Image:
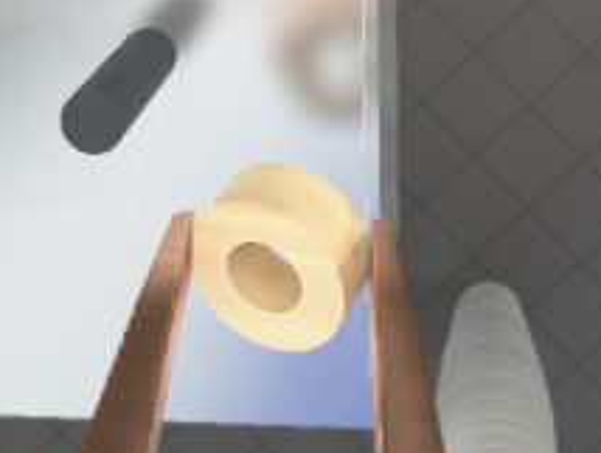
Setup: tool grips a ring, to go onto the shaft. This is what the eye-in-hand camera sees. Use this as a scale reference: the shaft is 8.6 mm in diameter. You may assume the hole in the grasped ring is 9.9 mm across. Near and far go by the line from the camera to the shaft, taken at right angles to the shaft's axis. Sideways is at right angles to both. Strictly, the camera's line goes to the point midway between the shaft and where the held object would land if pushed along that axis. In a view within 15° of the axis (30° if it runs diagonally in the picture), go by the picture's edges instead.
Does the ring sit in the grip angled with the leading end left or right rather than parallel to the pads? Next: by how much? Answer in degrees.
24° right

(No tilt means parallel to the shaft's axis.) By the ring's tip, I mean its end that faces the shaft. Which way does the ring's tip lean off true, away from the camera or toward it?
Toward

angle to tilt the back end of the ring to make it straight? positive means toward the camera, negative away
+21°

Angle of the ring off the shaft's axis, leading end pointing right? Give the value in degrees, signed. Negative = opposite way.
+10

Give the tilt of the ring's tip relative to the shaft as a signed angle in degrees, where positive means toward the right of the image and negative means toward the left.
+10°

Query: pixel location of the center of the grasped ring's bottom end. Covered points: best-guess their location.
[295, 234]

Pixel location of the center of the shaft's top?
[92, 122]

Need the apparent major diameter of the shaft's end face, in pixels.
67

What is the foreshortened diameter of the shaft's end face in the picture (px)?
63

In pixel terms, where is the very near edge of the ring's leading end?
[324, 177]

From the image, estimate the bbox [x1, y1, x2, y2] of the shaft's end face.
[59, 90, 125, 154]

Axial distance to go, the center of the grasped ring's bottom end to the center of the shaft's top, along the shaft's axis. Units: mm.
5.2 mm

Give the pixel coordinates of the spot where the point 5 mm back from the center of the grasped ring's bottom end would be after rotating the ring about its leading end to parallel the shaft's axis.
[290, 251]

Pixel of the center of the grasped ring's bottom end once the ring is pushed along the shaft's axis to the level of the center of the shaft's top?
[301, 216]
